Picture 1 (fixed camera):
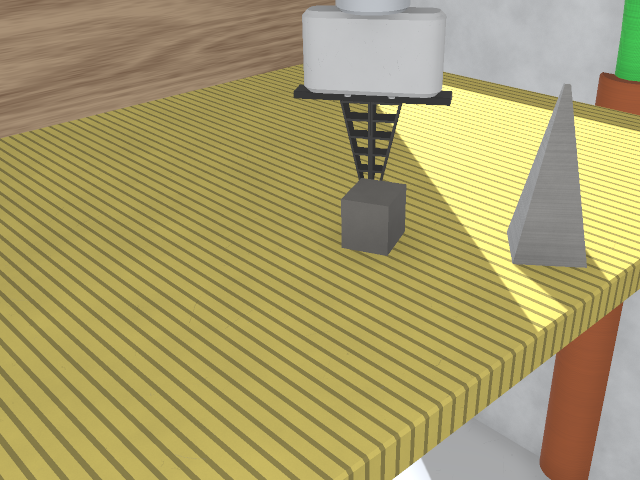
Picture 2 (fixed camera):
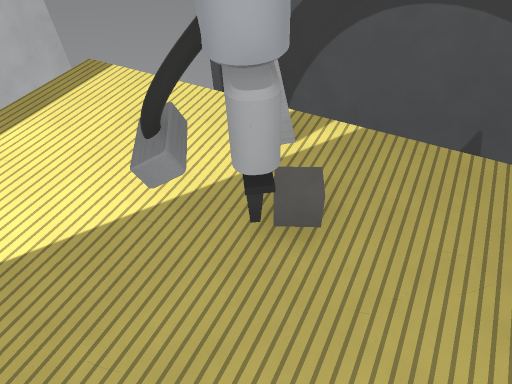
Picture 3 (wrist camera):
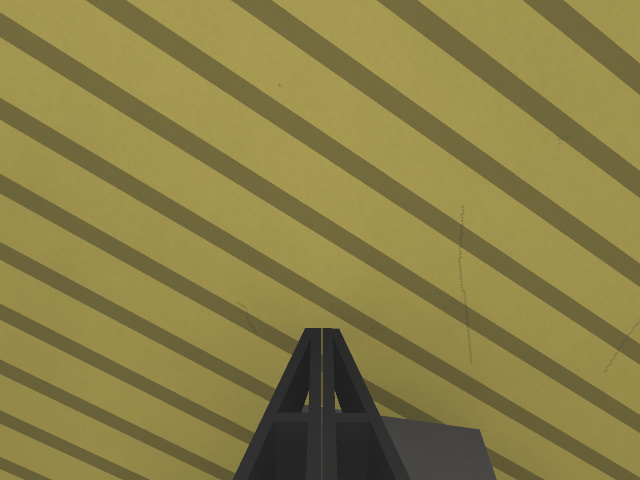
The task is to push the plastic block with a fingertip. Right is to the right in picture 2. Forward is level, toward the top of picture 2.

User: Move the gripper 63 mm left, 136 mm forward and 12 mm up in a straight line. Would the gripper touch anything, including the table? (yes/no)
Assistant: no
